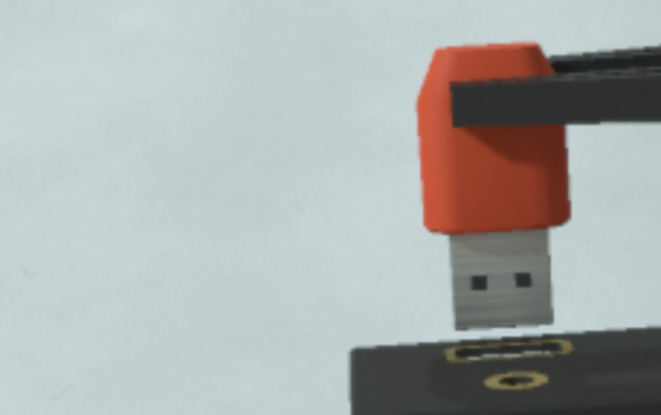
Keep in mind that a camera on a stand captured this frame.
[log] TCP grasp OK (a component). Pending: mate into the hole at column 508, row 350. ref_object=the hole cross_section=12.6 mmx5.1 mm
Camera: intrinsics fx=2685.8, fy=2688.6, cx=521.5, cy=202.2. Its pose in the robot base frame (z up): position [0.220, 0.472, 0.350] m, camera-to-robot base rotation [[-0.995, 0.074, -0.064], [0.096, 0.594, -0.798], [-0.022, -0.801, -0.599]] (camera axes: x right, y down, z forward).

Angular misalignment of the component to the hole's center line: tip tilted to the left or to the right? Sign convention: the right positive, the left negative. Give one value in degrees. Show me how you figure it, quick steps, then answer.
Tip at (503, 324)
30 mm back along its center line: (489, 76)
If it were straight, that would be at (489, 77)
The difference has a component of 0.1 px to the left
At about 8.43 px/mm, that's 0.1 / 8.43 = 0.0 mm
Its back end leans asin(0.0 / 30) = 0° that way
Answer: 0
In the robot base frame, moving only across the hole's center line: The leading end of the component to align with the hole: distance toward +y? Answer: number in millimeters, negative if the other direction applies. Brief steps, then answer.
Move to the right ≈ 0.4 mm, along [-1.00, 0.05, 0.02]
Move away from the viewer ≈ -6.6 mm, along [-0.06, -0.89, -0.44]
y: 0.4 × 0.05 + -6.6 × -0.89 = 5.9 mm
Answer: 5.9
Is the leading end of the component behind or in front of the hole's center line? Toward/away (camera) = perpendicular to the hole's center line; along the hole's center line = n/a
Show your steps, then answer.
Tip at (503, 324), hole at (508, 350)
Gap along the axis ≈ 1.7 mm
Pushed straight in, it lands at (504, 338)
Its miss has a component of 12.8 px away from the viewer
Scale that way ≈ 1.95 px/mm
Offset = 12.8 / 1.95 = 6.6 mm
Answer: Behind
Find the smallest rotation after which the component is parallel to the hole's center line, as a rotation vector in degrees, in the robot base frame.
[-2, 0, 0]
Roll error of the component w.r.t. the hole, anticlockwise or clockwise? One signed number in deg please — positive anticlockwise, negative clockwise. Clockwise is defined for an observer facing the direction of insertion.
-2
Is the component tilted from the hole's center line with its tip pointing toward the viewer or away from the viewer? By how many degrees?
Toward, 2°
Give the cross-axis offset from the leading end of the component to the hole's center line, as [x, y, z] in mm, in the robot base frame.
[0.0, 5.9, 2.9]
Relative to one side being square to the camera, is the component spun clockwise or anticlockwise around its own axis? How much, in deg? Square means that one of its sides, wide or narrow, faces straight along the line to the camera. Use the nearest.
0°
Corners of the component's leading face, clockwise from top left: (454, 324), (552, 318), (554, 325), (454, 331)
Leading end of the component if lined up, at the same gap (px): (507, 337)
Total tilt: 2°
